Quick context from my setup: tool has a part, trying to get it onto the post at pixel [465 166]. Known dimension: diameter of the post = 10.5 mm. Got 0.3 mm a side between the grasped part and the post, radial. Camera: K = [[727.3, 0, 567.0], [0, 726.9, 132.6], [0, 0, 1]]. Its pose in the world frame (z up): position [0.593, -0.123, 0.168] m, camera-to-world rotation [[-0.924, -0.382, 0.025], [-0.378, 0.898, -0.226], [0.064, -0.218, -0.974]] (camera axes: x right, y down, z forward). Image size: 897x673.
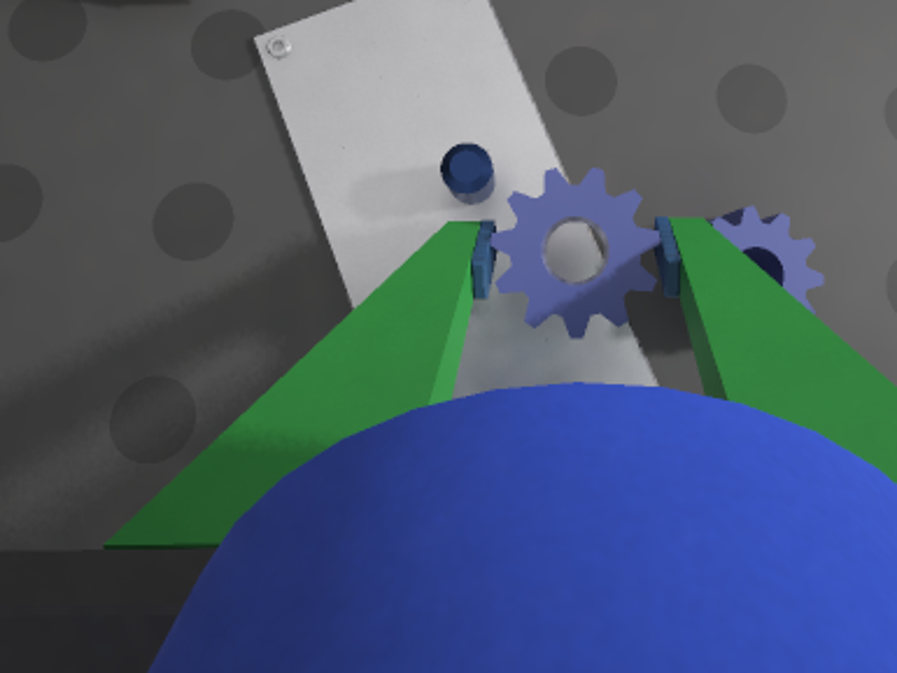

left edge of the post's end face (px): (449, 166)
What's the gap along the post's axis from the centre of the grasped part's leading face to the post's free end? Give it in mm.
Unclear when looking along the axis: roughly 2 to 17 mm. A side view would help.
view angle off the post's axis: 11 deg
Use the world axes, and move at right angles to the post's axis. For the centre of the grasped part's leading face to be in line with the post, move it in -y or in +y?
-y
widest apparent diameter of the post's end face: 33 px
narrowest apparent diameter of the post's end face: 32 px
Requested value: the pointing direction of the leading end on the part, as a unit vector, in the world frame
[-0.05, -0.08, -1.00]
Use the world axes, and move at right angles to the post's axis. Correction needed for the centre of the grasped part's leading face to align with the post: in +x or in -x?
+x
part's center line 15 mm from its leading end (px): (575, 250)
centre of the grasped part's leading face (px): (575, 251)
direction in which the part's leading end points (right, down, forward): [0.01, 0.17, 0.99]
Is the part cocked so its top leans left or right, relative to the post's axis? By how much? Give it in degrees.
left, 4 deg
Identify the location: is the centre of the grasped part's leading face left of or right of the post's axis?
right
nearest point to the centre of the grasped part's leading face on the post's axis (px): (463, 160)
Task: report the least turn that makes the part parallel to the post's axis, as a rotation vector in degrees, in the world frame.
[4, -3, 0]
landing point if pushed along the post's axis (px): (573, 253)
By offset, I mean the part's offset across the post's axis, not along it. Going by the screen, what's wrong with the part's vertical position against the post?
It's low
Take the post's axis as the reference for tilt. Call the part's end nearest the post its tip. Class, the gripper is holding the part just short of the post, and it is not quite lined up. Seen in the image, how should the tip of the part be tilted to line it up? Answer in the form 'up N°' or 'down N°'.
down 3°
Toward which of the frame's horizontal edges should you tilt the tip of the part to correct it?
Toward the bottom edge
